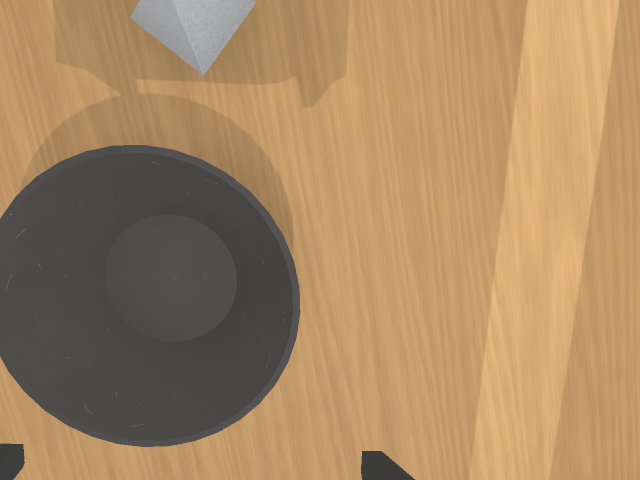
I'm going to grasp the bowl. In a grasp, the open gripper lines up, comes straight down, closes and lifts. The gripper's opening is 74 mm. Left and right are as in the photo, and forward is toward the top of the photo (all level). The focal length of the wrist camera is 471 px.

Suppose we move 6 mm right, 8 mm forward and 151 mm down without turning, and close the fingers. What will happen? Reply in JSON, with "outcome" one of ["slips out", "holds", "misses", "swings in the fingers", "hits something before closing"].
{"outcome": "swings in the fingers"}

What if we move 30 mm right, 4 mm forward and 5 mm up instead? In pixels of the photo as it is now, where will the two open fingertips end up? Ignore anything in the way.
[153, 449] and [505, 456]

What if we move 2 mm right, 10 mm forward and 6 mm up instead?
[12, 426] and [377, 433]

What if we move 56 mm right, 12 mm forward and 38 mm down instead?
[287, 332] and [532, 339]

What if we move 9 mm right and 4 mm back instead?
[68, 470] and [401, 476]
